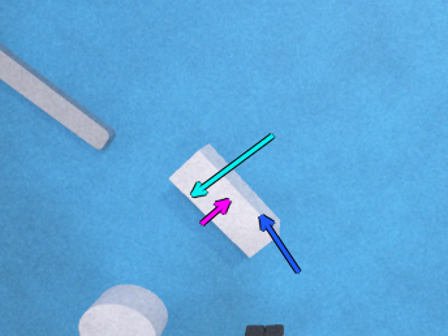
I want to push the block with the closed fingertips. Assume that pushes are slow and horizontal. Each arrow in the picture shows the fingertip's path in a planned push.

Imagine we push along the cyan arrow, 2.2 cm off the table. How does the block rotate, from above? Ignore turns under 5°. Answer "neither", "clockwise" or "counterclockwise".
counterclockwise
